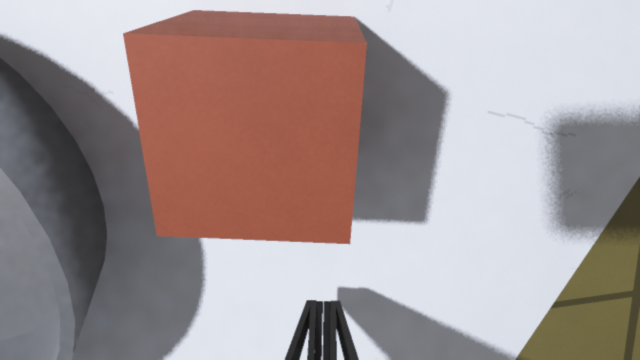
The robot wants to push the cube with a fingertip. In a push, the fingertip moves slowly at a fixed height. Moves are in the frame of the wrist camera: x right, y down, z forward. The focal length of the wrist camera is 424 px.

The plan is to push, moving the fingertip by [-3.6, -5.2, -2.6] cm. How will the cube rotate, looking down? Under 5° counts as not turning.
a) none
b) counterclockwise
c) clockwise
c
